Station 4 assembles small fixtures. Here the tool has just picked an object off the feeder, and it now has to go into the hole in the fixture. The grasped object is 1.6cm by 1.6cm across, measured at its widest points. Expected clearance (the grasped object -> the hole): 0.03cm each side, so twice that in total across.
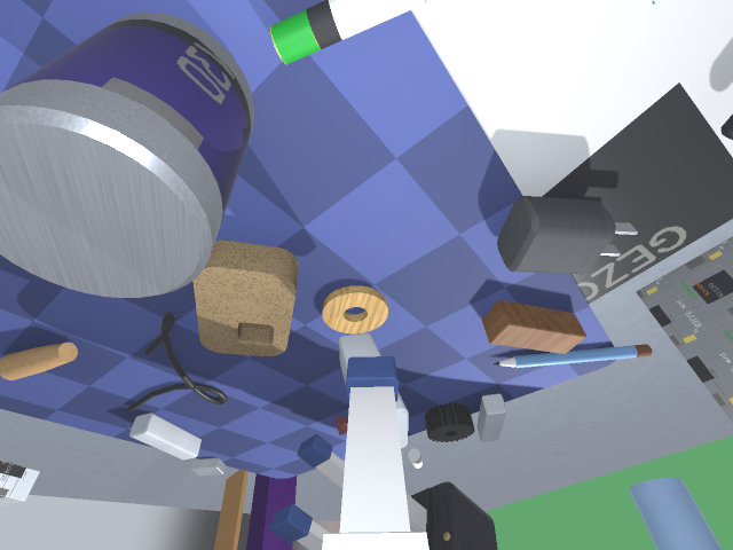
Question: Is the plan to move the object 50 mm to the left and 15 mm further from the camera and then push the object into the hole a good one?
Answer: Not yet. Swing the object's back end 3.6° to the left and 30.4° further from the camera, pivoting on its tip. Roll it 11.3° clockwise, as seen from its back end. Then make that move, and guide it straight in.
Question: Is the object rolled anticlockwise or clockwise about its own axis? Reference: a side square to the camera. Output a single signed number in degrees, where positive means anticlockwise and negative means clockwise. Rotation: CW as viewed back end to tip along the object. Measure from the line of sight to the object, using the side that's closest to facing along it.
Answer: -15.9
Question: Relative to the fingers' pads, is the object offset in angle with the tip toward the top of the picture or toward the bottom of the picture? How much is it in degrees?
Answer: 0.0°
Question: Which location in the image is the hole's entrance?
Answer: (254, 334)
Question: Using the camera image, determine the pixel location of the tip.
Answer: (355, 349)
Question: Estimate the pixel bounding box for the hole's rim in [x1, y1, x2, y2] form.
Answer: [237, 323, 272, 344]
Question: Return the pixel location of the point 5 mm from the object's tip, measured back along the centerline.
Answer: (357, 353)
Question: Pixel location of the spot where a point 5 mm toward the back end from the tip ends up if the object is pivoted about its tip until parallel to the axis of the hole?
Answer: (356, 358)
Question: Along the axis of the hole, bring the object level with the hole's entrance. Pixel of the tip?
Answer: (354, 322)
